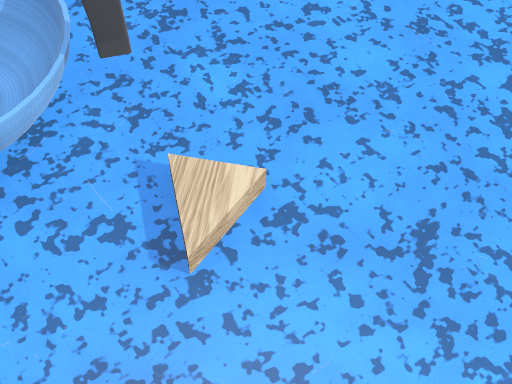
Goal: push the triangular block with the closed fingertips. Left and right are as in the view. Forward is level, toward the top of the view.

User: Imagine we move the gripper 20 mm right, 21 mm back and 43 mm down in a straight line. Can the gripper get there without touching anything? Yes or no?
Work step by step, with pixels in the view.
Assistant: Path of the gripper's tip: (114, 45) to (157, 131)
Height above the table: 63 mm to 20 mm
Nothing is in the way.
Answer: Yes
